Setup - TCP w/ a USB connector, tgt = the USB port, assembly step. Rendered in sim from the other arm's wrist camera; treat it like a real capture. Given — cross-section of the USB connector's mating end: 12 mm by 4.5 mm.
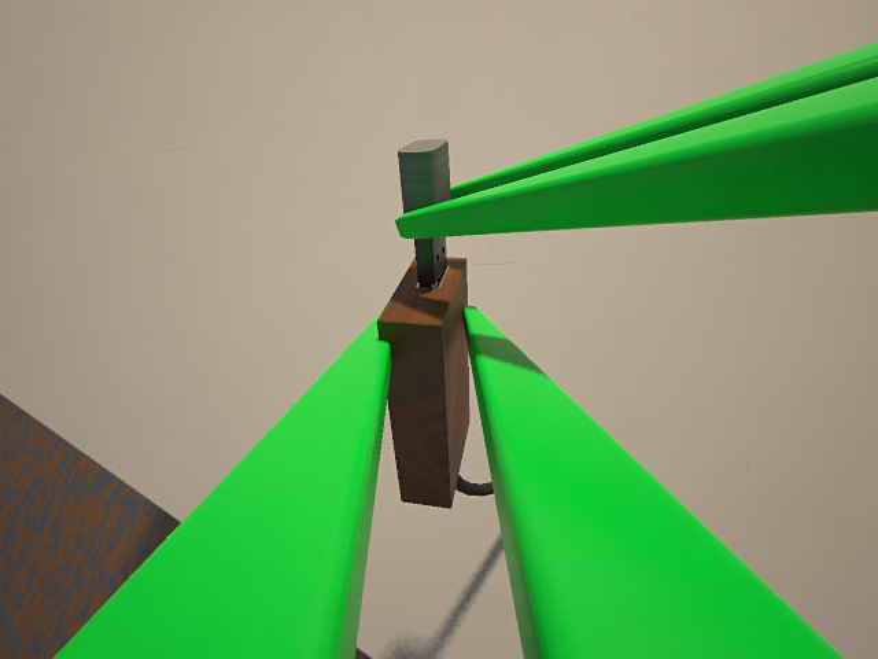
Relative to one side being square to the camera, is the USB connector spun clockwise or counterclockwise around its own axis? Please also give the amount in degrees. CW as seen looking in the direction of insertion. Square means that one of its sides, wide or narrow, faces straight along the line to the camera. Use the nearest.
Clockwise, 17 deg
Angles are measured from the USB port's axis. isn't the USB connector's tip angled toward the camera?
yes
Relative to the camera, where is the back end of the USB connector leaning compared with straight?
Away from the camera
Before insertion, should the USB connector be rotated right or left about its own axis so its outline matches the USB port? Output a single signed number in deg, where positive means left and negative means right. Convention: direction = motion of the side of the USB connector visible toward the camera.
-4
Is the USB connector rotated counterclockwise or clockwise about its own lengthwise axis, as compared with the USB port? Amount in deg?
Clockwise, 4 deg
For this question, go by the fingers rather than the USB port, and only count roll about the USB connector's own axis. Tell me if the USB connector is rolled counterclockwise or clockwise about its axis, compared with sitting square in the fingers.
Counterclockwise
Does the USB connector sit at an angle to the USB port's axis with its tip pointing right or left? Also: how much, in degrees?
Right, 1 deg
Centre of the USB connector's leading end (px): [433, 274]
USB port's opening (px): [433, 276]
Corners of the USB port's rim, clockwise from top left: [429, 265], [447, 266], [437, 287], [418, 286]
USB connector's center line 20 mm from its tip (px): [427, 195]
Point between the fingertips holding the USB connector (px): [419, 214]
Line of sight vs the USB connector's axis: 67 deg
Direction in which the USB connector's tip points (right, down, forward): [0.06, 0.87, 0.50]
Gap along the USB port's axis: 0.4 mm
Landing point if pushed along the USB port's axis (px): [433, 276]
